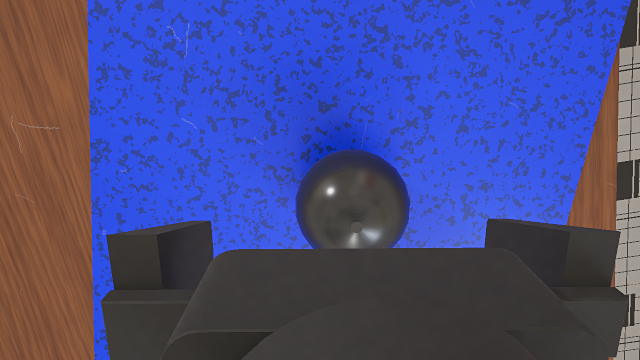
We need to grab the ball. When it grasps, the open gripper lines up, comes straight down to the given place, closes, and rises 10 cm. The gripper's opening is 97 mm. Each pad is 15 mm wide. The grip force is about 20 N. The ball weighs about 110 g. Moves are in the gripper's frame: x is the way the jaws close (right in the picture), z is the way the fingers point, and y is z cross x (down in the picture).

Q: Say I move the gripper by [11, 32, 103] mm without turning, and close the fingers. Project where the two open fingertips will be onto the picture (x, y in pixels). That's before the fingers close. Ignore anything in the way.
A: [275, 221] and [436, 220]

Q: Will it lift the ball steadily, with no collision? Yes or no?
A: Yes
